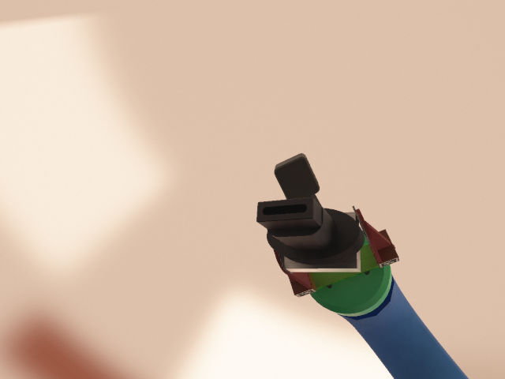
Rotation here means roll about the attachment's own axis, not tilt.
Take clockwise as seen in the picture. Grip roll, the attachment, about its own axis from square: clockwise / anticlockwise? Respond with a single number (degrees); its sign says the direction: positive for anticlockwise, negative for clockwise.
-21
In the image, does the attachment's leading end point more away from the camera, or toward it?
toward
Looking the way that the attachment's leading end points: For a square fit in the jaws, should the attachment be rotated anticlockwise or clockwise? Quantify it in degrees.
21° clockwise
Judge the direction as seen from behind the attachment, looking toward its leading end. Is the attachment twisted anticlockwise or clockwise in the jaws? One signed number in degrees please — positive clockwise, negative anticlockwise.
-21
